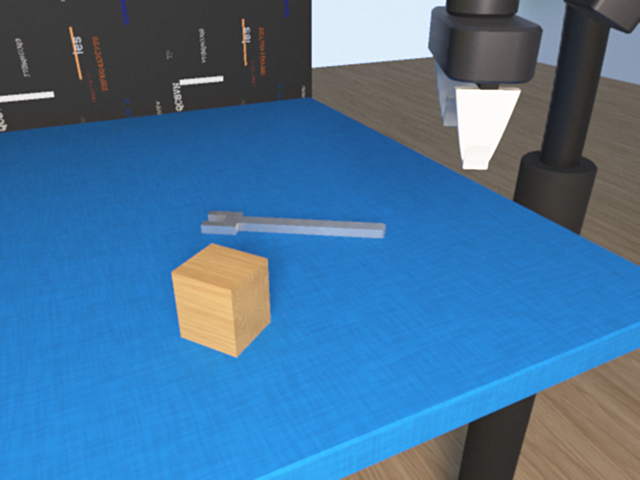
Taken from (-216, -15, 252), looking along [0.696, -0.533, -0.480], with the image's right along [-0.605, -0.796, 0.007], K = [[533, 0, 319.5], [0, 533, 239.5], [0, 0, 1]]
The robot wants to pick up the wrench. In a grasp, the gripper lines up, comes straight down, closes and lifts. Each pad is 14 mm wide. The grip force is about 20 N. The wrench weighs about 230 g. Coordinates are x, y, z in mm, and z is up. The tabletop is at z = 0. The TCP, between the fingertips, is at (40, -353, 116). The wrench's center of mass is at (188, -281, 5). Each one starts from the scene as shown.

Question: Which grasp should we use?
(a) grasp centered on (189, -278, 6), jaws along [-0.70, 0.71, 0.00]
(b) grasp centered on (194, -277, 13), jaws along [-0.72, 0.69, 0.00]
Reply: (a)

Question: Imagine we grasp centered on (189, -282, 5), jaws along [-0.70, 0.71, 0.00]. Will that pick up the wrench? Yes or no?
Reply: Yes

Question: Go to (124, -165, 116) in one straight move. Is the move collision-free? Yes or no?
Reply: Yes

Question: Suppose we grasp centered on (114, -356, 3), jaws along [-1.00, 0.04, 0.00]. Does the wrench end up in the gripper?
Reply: No

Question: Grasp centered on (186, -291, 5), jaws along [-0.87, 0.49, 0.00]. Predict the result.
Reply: It's held firmly, and lifts cleanly.

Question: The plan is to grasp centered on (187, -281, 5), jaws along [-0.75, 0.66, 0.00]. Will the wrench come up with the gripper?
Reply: Yes

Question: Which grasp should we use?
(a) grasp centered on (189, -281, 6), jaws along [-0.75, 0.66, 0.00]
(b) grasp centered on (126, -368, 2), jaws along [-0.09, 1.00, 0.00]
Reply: (a)

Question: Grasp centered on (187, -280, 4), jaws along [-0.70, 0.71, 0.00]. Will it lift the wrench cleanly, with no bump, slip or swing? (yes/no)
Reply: yes
